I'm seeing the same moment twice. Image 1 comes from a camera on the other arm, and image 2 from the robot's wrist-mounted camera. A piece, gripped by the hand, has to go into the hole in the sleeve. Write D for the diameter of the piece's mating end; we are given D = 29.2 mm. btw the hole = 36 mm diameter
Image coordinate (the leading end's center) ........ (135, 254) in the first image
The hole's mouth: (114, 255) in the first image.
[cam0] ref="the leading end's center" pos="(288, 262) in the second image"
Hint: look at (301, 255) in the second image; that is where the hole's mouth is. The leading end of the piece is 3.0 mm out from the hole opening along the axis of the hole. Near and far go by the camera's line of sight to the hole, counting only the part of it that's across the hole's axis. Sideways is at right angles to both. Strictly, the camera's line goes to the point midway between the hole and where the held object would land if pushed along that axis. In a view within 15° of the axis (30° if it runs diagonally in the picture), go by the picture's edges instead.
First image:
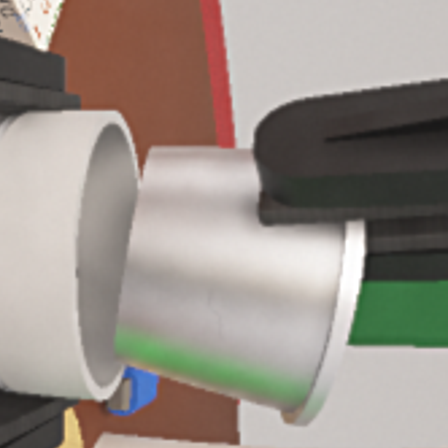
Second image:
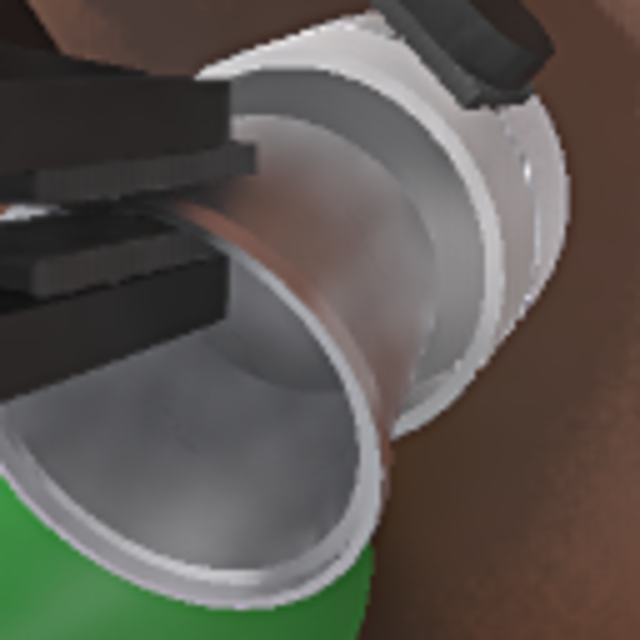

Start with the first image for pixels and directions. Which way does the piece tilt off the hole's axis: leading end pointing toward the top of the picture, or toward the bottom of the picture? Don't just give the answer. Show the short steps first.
Leading end at (135, 254)
20 mm back along its center line: (282, 277)
If it were straight, that would be at (285, 257)
The difference has a component of 20.6 px toward the bottom of the picture
At about 7.61 px/mm, that's 20.6 / 7.61 = 2.7 mm
Its rear end leans asin(2.7 / 20) = 8° that way, so its leading end points toward the top of the picture
Answer: Up
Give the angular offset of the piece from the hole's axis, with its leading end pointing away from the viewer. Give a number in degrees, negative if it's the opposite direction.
-8
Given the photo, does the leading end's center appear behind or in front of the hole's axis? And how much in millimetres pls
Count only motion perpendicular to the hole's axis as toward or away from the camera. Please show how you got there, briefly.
The first image: leading end at (135, 254), hole at (114, 255)
The second image: leading end at (288, 262), hole at (301, 255)
Let g be the gap along the axis, d the offset away from the first image's camera, and s the offset downward in the first image
s ≈ -0.2 mm
In the first image it looks 2.9 mm out along the axis: 0.97 g + 0.23 d = 2.9
In the second image it looks -0.1 mm across the axis (down is positive): 1.0 d + 0.06 s = -0.1
Solving: g = 3.0 mm, d = -0.1 mm
Answer: In front, 0.1 mm
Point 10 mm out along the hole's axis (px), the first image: (187, 257)
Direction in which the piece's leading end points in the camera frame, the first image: [-0.97, -0.15, 0.20]
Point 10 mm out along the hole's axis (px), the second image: (253, 288)
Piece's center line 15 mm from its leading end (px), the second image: (212, 347)
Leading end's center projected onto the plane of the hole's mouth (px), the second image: (301, 253)
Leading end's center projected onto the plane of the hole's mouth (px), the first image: (114, 253)
